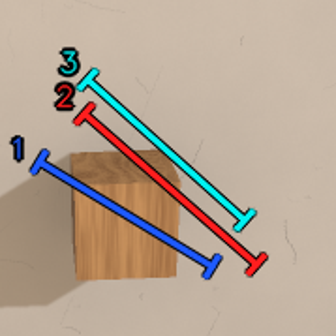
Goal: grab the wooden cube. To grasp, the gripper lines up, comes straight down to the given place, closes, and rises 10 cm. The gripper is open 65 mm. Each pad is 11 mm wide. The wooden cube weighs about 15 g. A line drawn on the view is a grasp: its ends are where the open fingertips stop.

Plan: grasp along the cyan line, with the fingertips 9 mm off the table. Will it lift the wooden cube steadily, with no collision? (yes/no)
no
